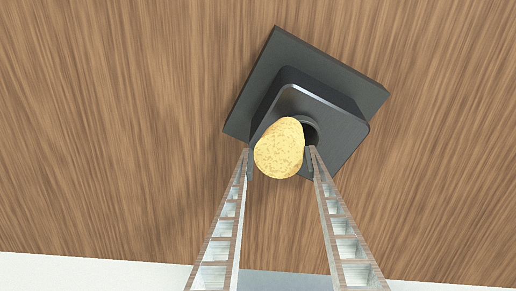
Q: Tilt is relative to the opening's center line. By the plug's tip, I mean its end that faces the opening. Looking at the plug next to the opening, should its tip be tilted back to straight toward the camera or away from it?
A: Its tip should be tilted back toward the camera.
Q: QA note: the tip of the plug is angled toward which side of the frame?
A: Right
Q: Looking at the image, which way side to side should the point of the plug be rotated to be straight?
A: Left
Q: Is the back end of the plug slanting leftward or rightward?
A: It slants leftward.
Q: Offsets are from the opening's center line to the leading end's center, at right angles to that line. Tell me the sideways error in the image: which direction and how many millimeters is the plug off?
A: Left, 6 mm
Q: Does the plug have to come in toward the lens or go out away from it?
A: out
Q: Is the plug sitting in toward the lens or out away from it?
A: in
